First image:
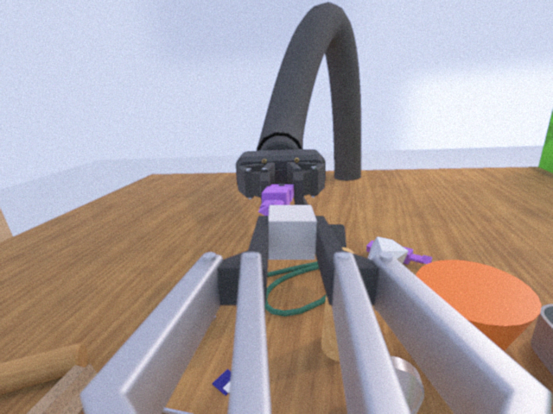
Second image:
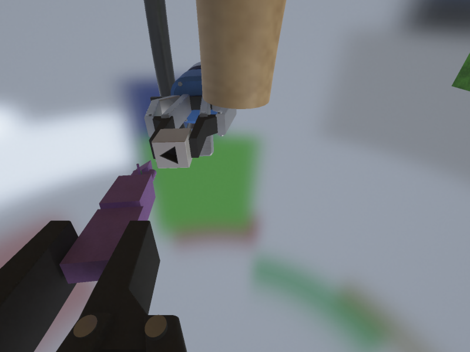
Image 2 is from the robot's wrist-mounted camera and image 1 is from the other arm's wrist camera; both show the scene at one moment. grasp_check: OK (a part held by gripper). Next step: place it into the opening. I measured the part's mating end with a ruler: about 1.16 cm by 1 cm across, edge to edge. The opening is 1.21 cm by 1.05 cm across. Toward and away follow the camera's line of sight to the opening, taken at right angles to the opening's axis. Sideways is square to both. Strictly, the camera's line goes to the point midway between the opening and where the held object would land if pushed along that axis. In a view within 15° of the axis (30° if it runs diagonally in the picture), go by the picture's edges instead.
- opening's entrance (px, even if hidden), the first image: (290, 222)
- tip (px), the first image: (268, 211)
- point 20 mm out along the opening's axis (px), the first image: (288, 210)
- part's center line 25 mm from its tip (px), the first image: (274, 203)
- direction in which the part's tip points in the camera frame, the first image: [-0.12, 0.22, -0.97]
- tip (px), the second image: (147, 168)
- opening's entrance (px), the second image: (170, 155)
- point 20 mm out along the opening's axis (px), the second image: (163, 170)
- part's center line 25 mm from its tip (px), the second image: (137, 186)
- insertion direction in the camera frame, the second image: [0.00, -0.54, 0.84]
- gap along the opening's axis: 14 mm
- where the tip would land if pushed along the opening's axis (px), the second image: (153, 157)
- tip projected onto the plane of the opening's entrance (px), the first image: (268, 220)

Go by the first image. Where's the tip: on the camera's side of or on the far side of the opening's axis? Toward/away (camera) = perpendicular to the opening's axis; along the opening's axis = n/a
camera's side

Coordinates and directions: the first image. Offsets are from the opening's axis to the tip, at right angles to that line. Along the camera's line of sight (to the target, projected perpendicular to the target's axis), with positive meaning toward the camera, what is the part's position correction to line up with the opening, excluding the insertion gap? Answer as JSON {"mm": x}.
{"mm": -1}

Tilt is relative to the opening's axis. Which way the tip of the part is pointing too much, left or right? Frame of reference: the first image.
It points too much to the left.

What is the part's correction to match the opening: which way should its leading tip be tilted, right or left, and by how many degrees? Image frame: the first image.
Right, 6.9 degrees

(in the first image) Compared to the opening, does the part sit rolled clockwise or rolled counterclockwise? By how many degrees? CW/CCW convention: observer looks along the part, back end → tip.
1.8 degrees clockwise

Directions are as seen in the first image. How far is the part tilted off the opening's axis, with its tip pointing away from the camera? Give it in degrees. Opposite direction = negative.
-5.9

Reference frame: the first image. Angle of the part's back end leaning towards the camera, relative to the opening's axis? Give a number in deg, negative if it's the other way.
-5.9

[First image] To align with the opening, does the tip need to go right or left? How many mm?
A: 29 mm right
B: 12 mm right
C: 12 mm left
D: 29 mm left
B

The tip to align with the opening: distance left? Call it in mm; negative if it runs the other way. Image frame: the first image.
-12

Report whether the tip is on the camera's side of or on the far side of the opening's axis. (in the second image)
far side
